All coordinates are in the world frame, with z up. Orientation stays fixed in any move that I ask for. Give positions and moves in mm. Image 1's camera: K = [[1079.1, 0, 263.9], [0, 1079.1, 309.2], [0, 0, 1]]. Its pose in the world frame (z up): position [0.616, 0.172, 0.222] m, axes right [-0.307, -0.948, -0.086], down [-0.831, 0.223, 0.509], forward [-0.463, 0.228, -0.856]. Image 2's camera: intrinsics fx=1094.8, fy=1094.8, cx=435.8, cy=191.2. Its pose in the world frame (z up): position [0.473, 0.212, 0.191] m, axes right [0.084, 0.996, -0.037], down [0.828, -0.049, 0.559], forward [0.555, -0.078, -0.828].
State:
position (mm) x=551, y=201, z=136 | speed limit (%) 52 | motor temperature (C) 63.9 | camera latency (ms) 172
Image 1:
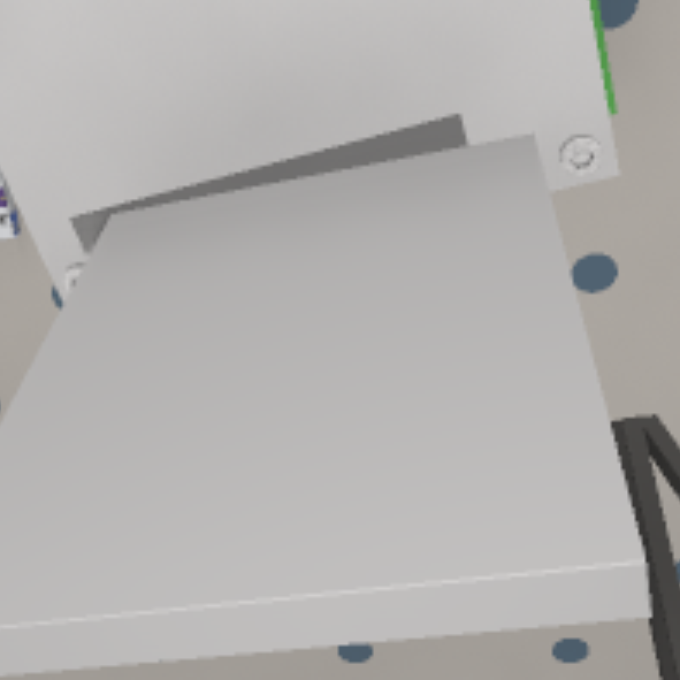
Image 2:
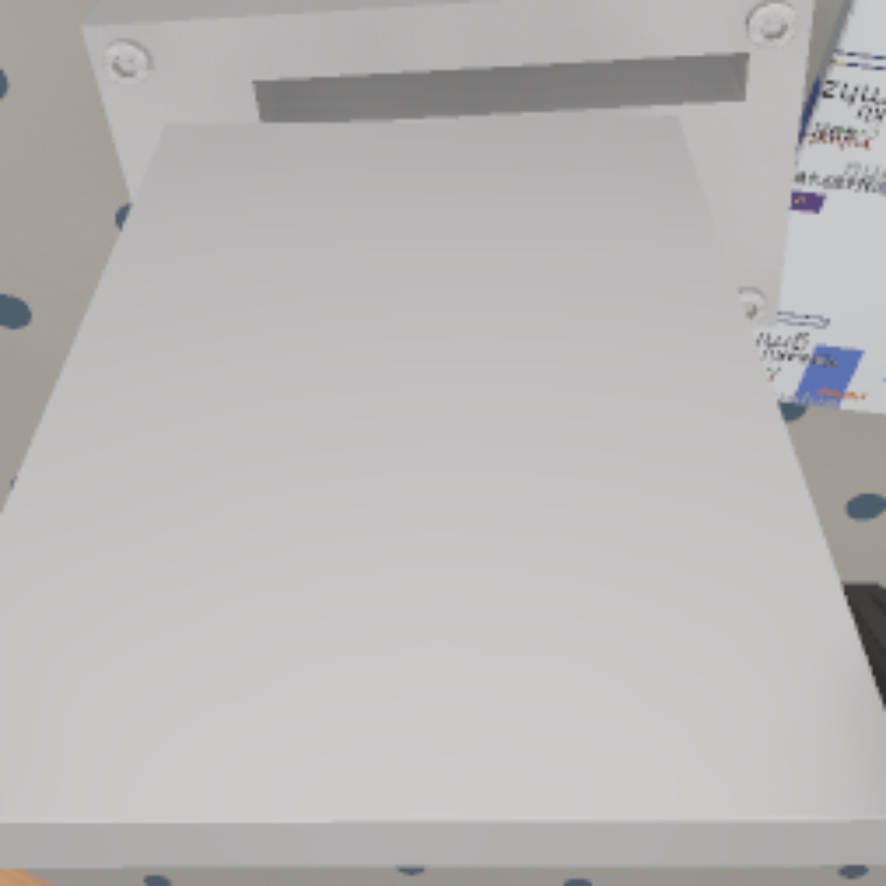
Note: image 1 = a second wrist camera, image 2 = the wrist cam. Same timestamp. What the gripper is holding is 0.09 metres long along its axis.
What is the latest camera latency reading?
172 ms
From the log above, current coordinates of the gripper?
x=551, y=201, z=136
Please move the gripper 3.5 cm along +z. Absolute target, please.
x=551, y=201, z=171
